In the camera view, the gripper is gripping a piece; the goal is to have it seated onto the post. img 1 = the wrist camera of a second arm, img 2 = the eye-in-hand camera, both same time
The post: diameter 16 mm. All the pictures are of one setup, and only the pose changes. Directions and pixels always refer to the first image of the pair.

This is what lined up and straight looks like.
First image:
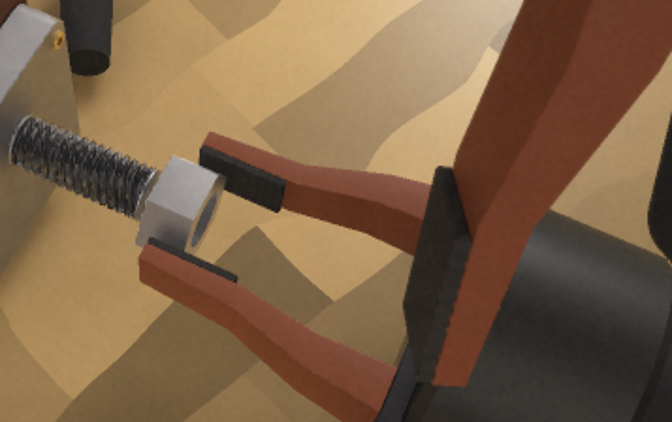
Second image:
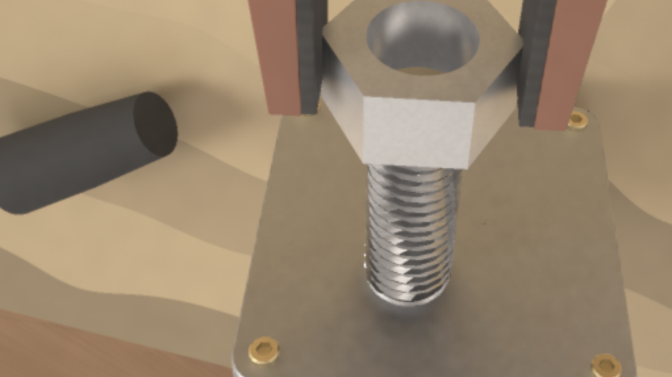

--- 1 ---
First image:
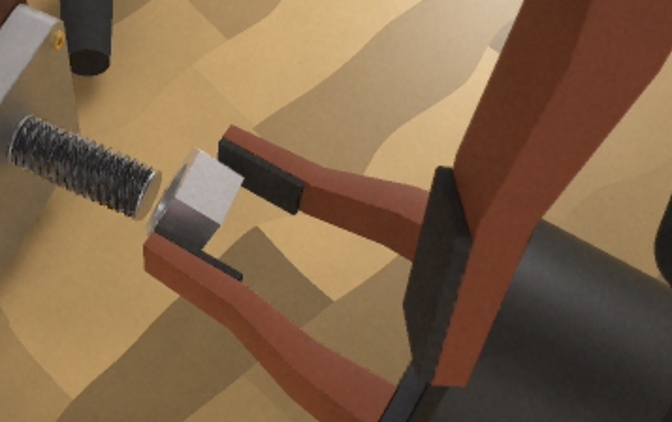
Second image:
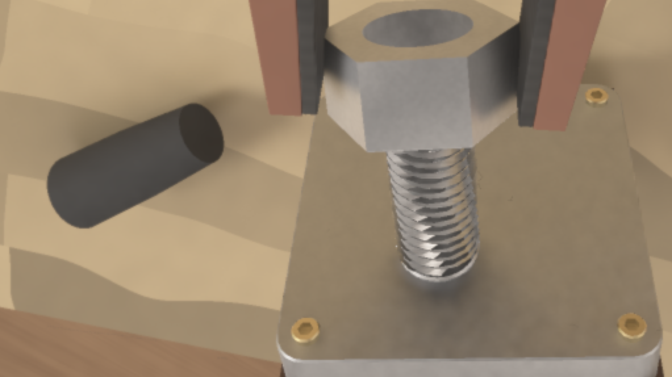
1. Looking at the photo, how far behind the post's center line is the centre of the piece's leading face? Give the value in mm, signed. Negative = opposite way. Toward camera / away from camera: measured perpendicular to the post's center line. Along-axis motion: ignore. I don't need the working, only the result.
-9.2

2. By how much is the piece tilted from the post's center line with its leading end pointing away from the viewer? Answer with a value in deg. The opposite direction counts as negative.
-19

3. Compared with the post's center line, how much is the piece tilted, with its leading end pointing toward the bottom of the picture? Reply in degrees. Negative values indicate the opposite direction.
-7

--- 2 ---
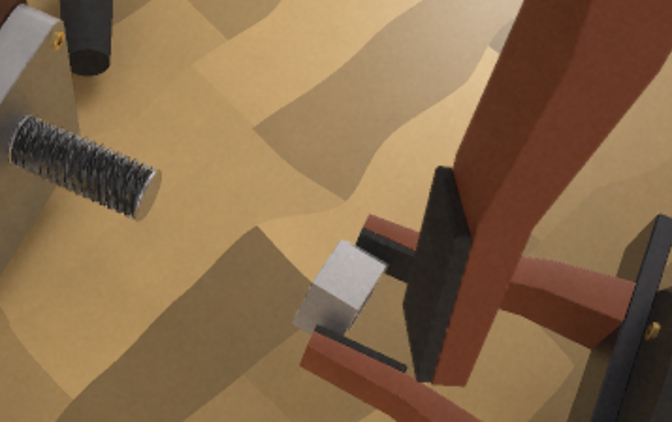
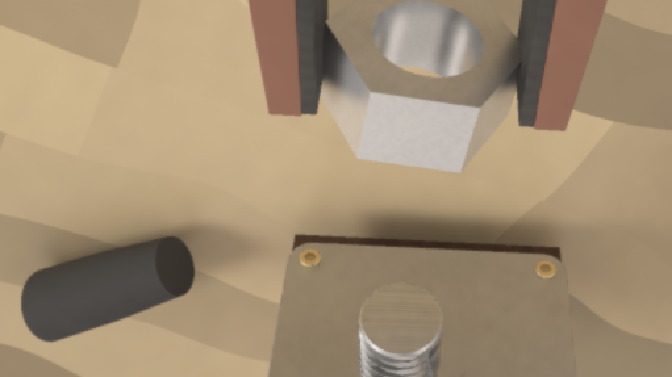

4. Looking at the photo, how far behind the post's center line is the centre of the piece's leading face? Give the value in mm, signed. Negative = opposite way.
4.4

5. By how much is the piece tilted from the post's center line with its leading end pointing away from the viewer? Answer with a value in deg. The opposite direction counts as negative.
3

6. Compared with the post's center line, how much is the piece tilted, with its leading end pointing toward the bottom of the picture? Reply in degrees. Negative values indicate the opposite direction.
-7

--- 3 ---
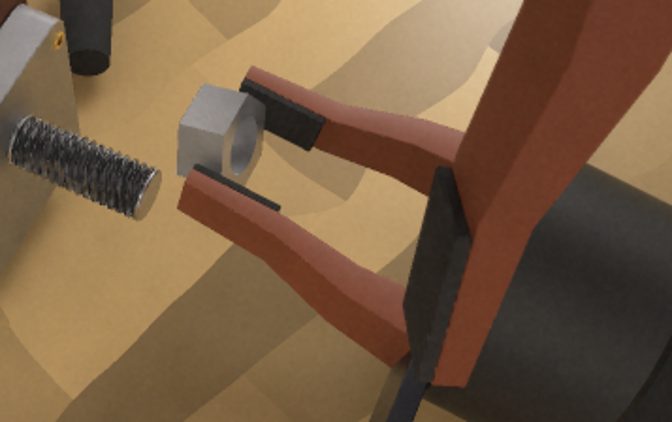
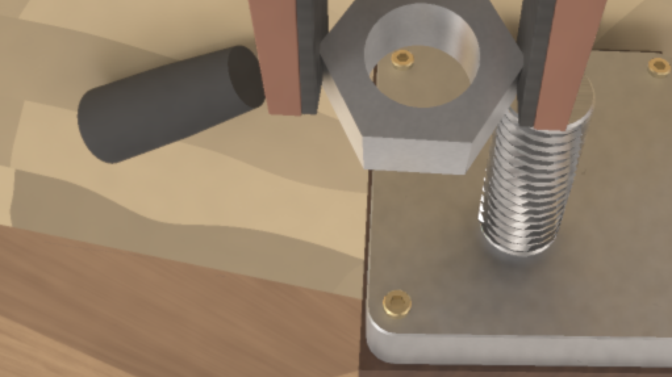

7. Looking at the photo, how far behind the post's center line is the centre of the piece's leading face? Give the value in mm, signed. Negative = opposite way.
5.5

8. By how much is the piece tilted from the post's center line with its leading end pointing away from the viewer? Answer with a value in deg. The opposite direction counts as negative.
13

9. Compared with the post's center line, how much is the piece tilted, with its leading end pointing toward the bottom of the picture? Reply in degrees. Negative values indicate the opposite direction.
7

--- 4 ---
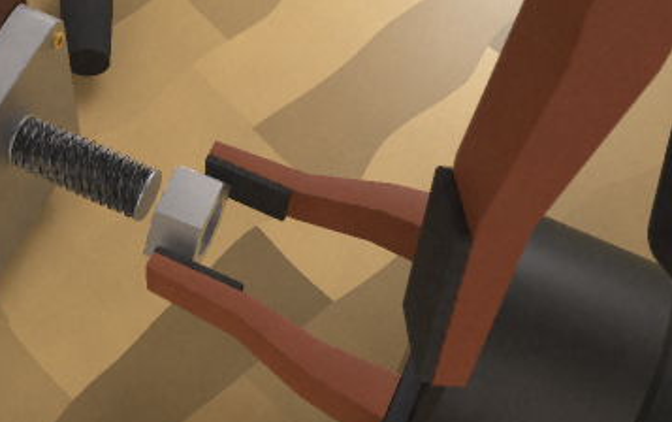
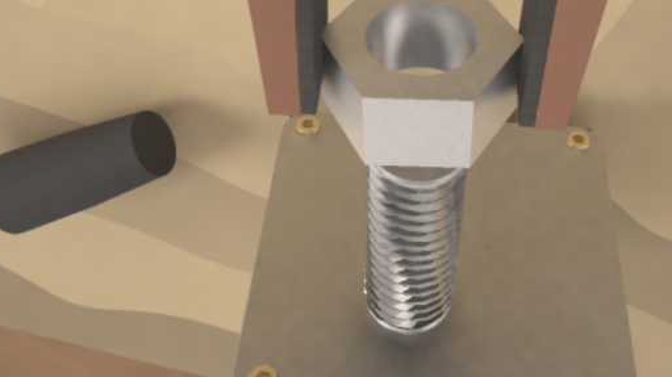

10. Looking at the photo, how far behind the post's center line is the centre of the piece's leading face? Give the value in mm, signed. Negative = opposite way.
3.8

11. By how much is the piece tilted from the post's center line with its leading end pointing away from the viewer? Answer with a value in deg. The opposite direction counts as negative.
-1

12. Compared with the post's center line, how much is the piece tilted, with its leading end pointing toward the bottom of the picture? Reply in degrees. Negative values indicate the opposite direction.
2
